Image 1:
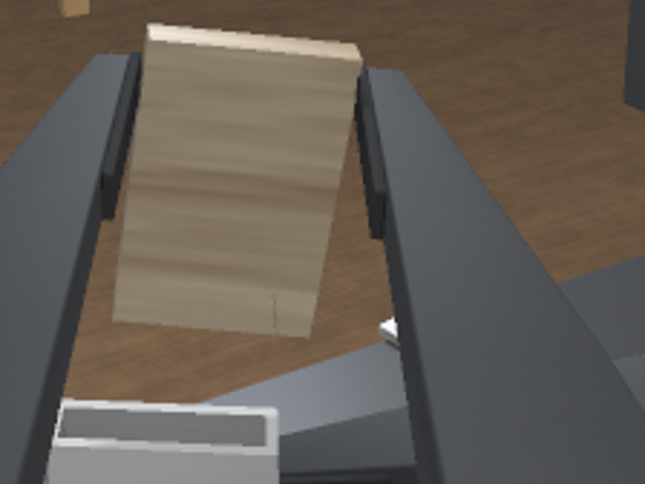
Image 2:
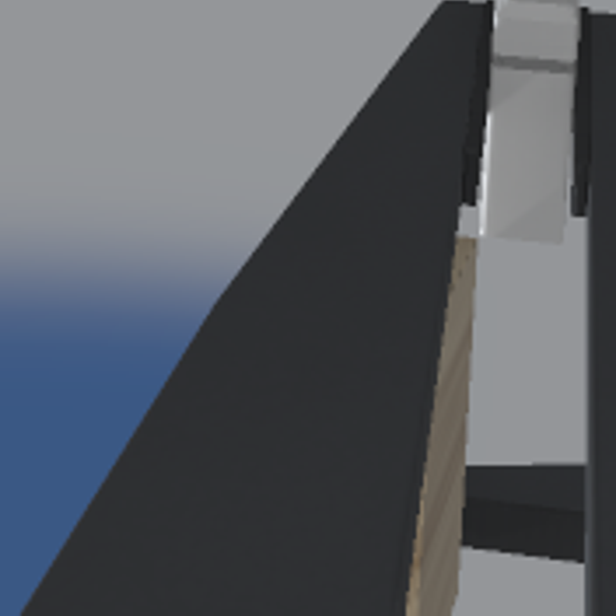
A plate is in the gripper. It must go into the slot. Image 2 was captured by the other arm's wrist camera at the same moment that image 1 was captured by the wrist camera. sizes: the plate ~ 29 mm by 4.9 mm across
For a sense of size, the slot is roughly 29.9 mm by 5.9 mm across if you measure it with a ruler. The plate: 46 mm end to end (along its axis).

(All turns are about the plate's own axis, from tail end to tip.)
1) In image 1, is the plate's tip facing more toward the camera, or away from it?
Away

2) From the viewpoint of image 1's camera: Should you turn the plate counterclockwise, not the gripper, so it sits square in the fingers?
No
